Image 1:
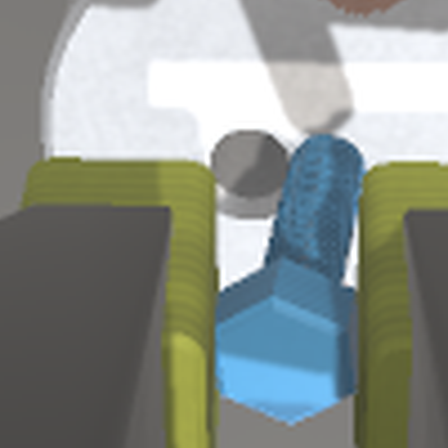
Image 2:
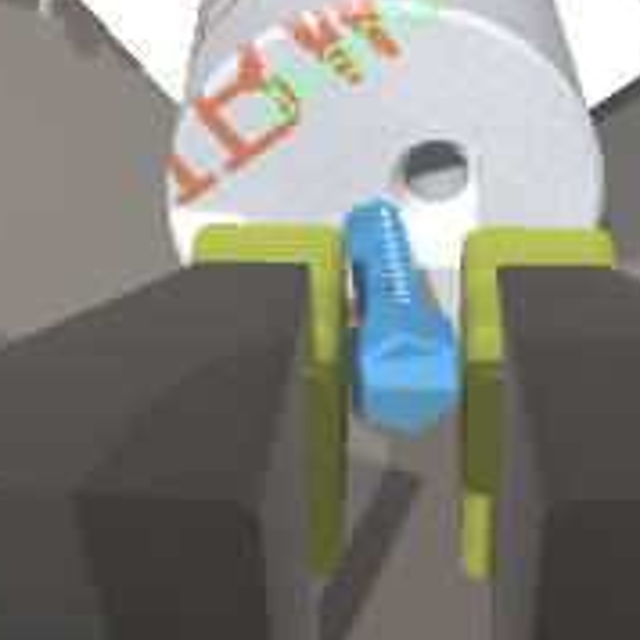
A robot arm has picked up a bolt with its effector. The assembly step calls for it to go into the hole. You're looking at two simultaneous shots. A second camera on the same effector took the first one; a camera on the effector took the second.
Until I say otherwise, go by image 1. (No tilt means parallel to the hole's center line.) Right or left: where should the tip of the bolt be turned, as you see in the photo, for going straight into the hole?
left
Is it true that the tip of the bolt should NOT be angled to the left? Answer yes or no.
no
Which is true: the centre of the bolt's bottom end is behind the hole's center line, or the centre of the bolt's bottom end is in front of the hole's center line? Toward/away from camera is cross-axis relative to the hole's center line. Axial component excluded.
in front
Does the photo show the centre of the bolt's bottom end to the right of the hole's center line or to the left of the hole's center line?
right
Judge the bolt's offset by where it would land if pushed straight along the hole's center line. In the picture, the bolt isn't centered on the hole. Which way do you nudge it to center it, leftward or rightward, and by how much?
Leftward, 5.1 mm
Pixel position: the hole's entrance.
[249, 172]
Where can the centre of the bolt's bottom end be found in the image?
[328, 165]
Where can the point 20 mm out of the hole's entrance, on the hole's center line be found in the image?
[225, 354]
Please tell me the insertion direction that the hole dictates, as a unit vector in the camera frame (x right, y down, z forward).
[0.03, -0.44, 0.90]
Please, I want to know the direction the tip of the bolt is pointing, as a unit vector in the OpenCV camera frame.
[0.11, -0.44, 0.89]
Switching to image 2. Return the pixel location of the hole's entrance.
[437, 180]
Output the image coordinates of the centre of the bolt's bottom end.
[372, 224]
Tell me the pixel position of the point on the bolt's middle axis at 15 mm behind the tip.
[395, 333]
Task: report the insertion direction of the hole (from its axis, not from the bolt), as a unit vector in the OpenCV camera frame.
[-0.07, -0.45, 0.89]
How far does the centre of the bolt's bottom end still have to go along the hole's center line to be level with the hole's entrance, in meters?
0.0027 m
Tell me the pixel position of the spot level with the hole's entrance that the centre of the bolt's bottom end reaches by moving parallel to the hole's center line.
[371, 207]
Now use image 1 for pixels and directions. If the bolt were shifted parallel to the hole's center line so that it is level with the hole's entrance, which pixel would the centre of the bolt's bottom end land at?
[330, 144]
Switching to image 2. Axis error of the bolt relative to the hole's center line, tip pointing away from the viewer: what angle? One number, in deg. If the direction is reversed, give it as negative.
-0.5
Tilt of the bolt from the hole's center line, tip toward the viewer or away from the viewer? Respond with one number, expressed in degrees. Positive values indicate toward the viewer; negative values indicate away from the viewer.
0.5
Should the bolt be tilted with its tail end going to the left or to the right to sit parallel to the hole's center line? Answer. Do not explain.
left
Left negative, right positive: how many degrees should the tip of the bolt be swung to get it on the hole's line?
5.1°
